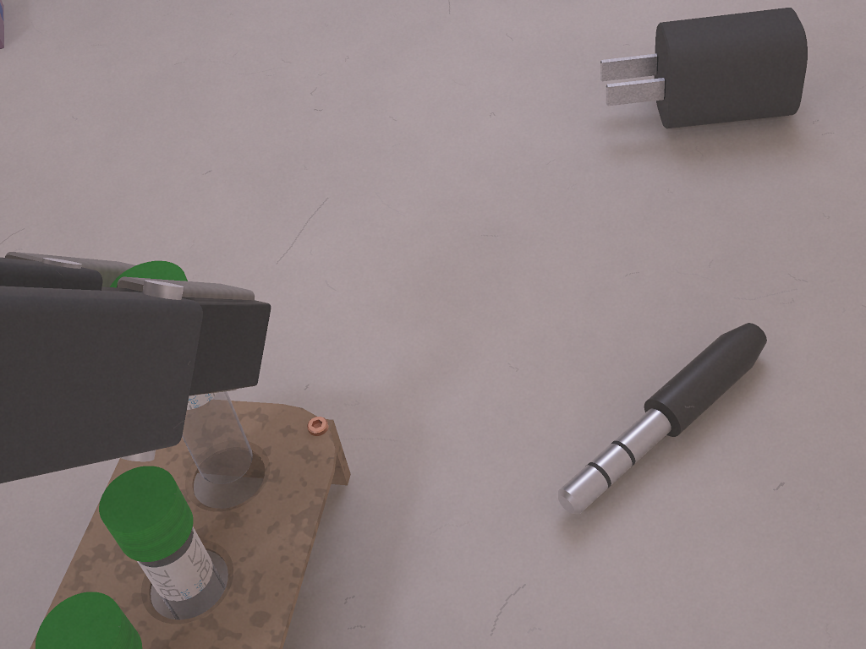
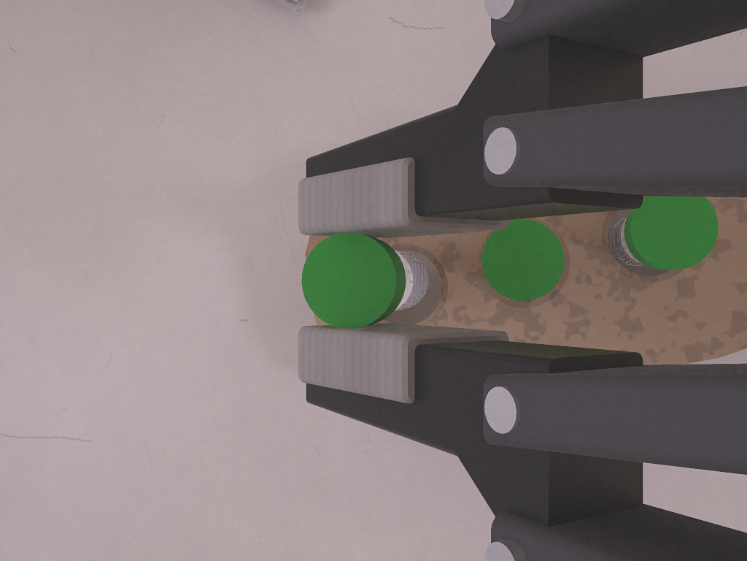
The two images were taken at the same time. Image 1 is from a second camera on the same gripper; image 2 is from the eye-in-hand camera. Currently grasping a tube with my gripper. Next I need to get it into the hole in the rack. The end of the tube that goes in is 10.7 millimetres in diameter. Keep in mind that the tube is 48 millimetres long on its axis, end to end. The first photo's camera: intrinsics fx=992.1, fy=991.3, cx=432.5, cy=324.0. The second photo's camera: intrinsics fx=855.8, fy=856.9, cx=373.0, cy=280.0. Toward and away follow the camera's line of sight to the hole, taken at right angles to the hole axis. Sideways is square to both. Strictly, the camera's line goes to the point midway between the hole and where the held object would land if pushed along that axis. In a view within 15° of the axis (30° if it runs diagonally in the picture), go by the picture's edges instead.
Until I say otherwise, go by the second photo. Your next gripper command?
Move the tube 1.5 mm toward the bottom of the picture. Then push it straight in.
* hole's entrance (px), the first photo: (227, 474)
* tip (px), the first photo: (226, 463)
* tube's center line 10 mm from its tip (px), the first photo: (212, 432)
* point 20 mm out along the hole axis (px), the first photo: (197, 411)
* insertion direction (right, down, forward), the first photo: [0.12, 0.69, 0.72]
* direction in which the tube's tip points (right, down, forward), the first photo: [0.12, 0.68, 0.72]
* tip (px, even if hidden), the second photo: (401, 280)
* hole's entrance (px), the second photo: (403, 287)
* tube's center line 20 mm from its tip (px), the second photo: (383, 280)
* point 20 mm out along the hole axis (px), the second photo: (386, 289)
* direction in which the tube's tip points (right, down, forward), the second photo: [0.18, 0.00, 0.98]
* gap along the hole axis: 4.7 mm
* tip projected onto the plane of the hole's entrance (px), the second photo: (404, 280)
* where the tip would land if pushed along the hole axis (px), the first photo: (233, 477)
